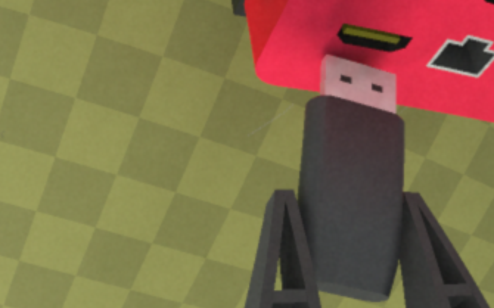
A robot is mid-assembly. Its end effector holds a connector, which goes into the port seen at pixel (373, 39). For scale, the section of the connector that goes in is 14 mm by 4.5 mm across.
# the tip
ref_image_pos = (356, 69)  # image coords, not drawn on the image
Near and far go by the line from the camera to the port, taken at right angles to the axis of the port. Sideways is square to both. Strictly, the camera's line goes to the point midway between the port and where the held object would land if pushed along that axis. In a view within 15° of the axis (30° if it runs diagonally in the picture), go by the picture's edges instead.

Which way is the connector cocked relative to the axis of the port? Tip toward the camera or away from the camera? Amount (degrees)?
toward, 2 degrees

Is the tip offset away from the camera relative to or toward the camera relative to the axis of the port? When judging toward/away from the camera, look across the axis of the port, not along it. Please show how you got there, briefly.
Tip at (356, 69), port at (373, 39)
Gap along the axis ≈ 1.4 mm
Pushed straight in, it lands at (355, 63)
Its miss has a component of 19.0 px away from the camera
Scale that way ≈ 3.39 px/mm
Offset = 19.0 / 3.39 = 5.6 mm
So: away

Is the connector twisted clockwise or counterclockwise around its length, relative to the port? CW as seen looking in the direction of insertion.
counterclockwise

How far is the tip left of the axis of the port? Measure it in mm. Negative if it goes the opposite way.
+4.4

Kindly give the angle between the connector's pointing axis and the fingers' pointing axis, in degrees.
17 degrees

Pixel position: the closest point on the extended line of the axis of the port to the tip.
(375, 45)
